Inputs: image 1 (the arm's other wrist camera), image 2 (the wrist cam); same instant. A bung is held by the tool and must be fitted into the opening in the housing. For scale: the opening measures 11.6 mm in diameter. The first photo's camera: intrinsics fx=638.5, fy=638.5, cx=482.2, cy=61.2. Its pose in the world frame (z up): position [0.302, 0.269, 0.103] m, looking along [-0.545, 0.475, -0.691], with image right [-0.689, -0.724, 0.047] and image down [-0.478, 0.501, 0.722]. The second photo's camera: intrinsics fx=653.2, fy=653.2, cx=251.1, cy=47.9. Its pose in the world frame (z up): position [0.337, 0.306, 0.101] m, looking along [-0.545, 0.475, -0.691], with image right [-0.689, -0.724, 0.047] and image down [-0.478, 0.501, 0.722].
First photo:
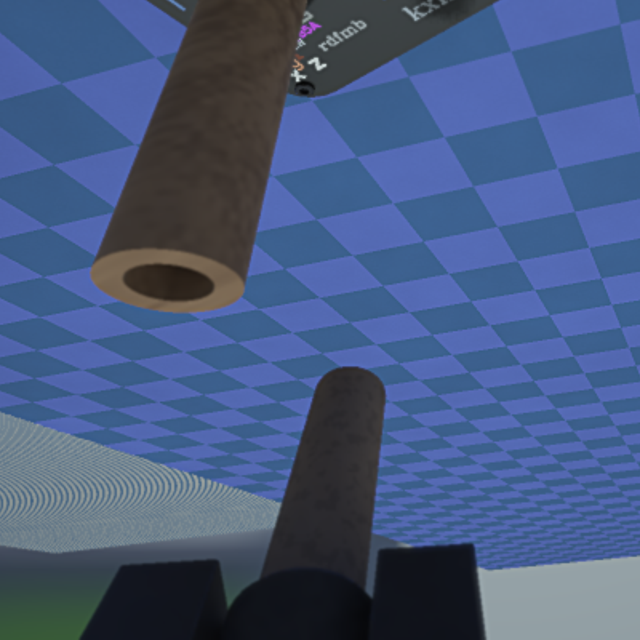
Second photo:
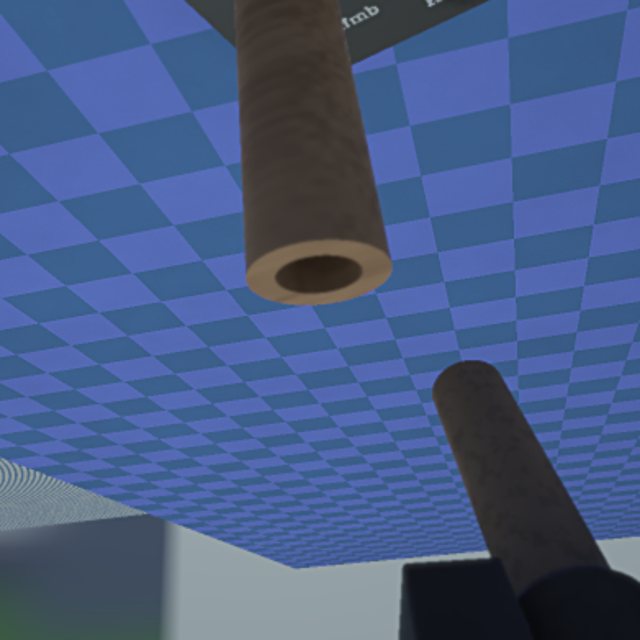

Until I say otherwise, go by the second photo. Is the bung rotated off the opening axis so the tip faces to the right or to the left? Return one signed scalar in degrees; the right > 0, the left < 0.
-7
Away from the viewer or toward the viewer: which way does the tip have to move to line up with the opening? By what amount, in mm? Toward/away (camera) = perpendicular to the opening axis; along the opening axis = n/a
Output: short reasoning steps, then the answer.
The second photo: tip at (467, 389), opening at (318, 275)
The first photo: tip at (350, 395), opening at (169, 283)
Let g be the gap along the axis, d the offset away from the second photo's camera, and s the offset to the right in the second photo
s ≈ 17.0 mm
In the second photo it looks 17.7 mm out along the axis: 0.91 g + 0.41 d - 0.04 s = 17.7
In the first photo it looks 28.8 mm across the axis (right is positive): 0.63 d + 0.78 s = 28.8
Solving: g = 9.1 mm, d = 24.7 mm
Answer: Toward, 24.7 mm
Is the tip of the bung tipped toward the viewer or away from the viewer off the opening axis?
Away
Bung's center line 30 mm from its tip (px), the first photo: (305, 619)
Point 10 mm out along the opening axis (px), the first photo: (146, 360)
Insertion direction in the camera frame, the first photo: [-0.05, -0.72, 0.69]
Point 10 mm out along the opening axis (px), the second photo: (328, 354)
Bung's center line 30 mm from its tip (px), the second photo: (574, 619)
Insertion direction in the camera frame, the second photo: [-0.05, -0.72, 0.69]
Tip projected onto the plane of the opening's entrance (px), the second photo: (451, 325)
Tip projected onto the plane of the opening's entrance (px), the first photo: (356, 333)
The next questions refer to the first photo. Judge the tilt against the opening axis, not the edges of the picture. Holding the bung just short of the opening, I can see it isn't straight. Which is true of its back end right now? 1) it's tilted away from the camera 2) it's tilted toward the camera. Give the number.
2
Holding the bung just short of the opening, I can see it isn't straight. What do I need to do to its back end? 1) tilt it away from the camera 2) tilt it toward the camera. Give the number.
1
